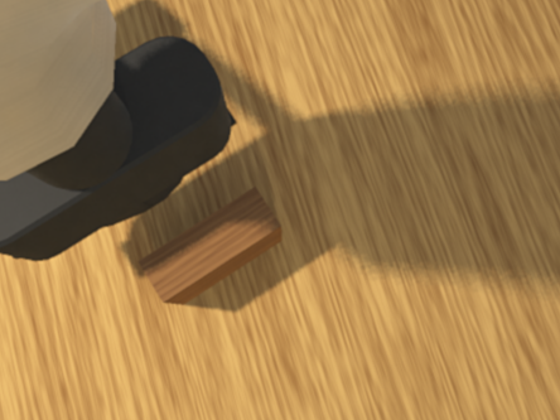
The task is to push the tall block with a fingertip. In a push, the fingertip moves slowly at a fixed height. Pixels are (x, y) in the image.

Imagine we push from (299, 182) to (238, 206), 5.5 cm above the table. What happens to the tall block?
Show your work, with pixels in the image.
In the image, it goes mostly left.
The center of mass is at (216, 250). Projected to the push's height, it's at (211, 244).
The push's line passes above the center of mass.
Pushing left, above the center of mass, turns it counterclockwise.
Answer: It slides, and turns counterclockwise by about 5° (seen from above).
